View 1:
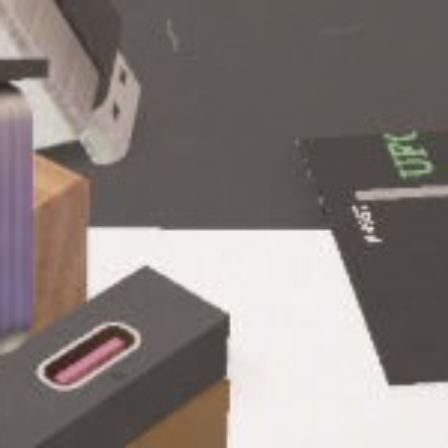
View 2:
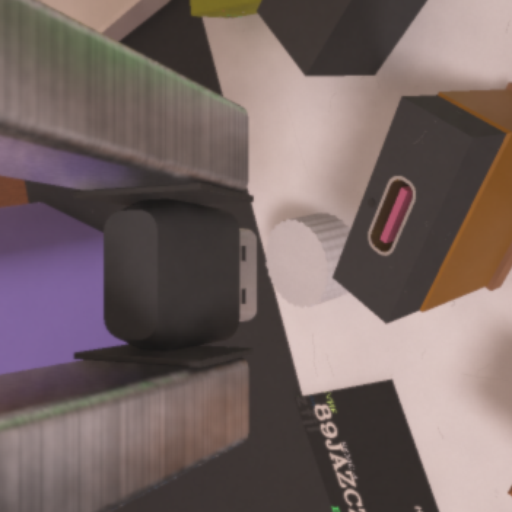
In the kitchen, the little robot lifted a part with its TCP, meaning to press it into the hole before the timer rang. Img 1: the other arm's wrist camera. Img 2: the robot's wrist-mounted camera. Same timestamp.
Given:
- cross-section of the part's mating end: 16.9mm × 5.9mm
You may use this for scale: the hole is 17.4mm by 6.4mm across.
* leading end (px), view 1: (117, 123)
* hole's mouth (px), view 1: (89, 355)
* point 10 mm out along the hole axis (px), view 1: (90, 304)
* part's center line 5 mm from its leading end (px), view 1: (102, 100)
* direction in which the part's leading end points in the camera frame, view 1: [0.43, 0.72, 0.55]
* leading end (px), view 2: (243, 274)
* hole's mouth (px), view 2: (391, 216)
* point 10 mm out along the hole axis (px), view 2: (361, 223)
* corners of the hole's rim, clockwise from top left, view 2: (394, 174), (416, 189), (387, 256), (367, 241)
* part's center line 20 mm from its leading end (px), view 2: (183, 274)
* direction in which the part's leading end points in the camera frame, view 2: [0.41, 0.00, 0.91]
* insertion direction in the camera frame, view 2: [0.74, -0.21, 0.64]
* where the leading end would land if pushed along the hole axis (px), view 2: (383, 237)
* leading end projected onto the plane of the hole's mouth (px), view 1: (113, 338)
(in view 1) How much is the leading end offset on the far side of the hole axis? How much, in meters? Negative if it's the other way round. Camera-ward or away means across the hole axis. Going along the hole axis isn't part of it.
0.004
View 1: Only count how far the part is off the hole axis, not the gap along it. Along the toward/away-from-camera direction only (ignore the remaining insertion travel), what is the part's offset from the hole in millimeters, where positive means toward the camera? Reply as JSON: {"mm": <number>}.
{"mm": -4}
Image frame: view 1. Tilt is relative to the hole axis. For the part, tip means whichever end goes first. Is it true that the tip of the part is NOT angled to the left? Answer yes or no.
yes
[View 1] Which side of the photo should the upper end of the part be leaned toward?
The right.
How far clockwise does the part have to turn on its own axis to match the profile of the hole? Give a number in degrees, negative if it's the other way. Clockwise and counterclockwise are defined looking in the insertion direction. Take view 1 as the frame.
33
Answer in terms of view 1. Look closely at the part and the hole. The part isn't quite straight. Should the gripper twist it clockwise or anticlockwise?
clockwise
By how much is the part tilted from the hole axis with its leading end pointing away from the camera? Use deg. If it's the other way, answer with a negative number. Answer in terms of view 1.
8
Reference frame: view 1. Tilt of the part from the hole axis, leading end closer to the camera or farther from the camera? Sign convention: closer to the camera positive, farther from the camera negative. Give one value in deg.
-8
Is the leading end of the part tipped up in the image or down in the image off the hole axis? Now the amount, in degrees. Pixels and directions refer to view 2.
7° down
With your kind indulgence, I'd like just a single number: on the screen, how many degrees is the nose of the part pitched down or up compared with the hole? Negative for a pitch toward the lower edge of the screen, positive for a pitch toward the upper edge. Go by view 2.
-7°
